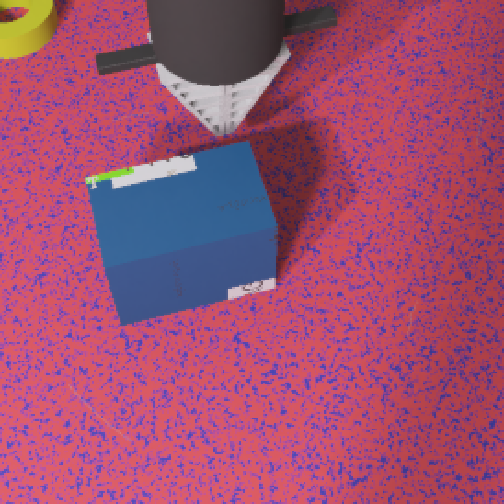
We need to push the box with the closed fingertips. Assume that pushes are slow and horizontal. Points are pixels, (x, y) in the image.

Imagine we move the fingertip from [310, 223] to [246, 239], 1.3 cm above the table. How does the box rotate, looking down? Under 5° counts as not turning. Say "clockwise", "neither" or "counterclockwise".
neither
